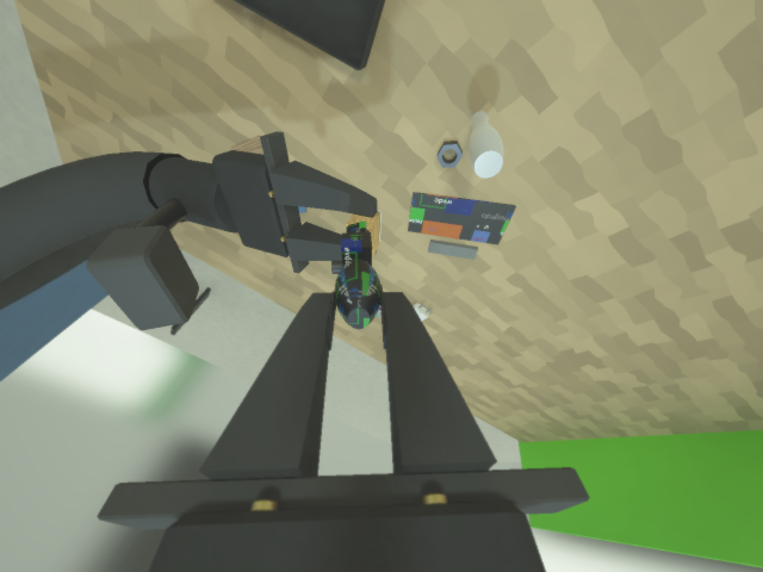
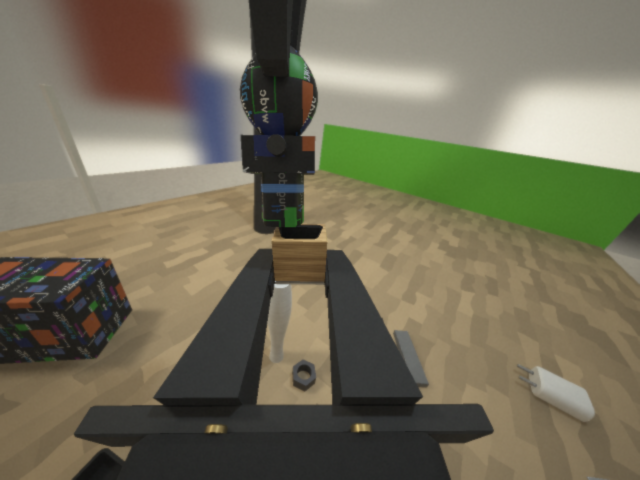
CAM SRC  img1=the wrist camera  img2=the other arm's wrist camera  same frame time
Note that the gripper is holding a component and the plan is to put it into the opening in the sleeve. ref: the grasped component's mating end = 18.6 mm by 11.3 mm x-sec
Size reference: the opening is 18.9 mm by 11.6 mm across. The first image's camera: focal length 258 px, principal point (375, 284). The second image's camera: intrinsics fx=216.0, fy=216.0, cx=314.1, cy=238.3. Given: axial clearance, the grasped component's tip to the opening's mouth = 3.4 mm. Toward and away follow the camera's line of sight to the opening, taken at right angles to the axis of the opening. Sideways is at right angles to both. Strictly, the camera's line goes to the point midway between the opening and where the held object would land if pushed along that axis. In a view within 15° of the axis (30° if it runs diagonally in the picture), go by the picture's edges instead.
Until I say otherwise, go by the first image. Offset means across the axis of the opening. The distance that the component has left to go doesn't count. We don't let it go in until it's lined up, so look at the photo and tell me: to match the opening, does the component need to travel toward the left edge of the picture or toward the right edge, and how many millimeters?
Toward the right edge, 4 mm
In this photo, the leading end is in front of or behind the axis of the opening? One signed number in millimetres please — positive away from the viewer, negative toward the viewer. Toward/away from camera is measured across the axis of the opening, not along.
-7
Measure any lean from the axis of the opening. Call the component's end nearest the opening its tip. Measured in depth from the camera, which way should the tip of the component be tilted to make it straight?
Toward the camera
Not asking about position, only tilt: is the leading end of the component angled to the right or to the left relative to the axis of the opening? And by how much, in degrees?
Left, 15.5°
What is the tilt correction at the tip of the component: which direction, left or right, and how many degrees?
Right, 15.5°
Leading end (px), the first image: (356, 235)
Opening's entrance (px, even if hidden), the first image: (359, 243)
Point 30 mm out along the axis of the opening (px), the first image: (342, 273)
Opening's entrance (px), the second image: (300, 231)
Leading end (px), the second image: (282, 224)
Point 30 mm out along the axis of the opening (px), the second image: (299, 161)
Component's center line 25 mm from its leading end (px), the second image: (281, 164)
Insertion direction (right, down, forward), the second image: [-0.03, 0.85, 0.52]
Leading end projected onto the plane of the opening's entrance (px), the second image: (282, 231)
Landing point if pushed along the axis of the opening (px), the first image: (358, 232)
